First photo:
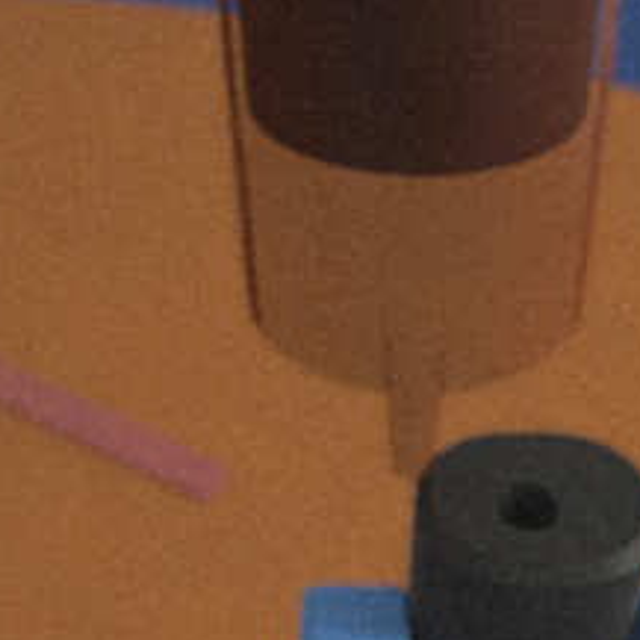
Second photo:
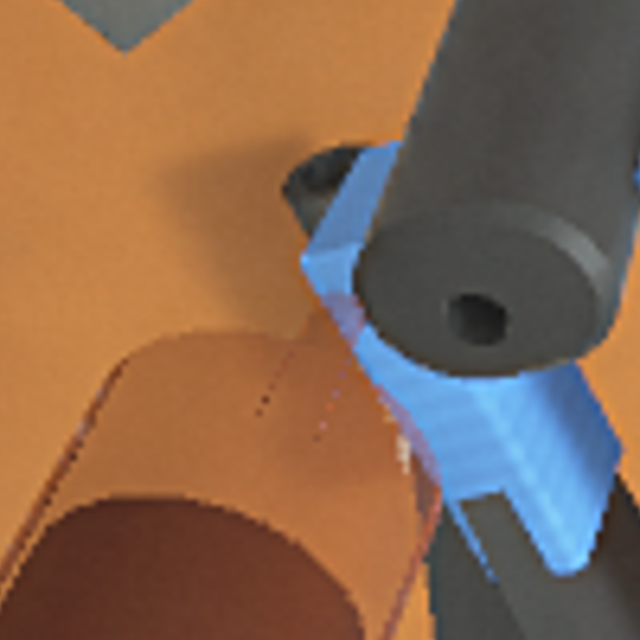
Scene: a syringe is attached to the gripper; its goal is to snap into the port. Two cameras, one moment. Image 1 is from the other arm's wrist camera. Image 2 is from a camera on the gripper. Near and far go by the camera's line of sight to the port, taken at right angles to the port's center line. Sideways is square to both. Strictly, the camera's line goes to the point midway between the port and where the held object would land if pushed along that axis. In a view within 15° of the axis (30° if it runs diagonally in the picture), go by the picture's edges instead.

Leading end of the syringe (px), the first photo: (412, 465)
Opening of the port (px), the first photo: (528, 506)
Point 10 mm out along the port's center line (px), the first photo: (547, 396)
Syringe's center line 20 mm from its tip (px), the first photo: (416, 213)
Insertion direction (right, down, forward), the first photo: [0.00, 0.59, 0.81]
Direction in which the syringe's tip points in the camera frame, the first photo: [0.03, 0.62, 0.79]
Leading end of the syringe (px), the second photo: (342, 308)
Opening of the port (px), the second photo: (477, 320)
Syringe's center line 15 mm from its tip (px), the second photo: (270, 463)
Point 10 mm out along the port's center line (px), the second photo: (445, 424)
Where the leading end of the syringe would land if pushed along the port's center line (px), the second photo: (343, 307)
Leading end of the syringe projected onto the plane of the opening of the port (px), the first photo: (412, 467)
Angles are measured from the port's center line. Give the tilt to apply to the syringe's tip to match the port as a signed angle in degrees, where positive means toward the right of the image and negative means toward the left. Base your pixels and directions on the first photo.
-2°
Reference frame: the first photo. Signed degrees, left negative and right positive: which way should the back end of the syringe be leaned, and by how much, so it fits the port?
+2°
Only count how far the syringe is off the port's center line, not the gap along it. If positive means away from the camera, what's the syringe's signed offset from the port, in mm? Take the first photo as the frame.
+2 mm
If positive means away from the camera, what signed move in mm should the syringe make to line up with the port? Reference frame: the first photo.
-2 mm
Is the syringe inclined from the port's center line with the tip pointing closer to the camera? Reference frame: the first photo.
Yes
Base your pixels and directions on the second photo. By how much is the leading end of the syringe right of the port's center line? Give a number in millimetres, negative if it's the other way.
-8
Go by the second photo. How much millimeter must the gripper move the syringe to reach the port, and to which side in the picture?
8 mm to the right
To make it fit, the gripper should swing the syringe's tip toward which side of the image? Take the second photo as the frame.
Left
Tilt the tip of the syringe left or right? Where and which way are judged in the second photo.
Left
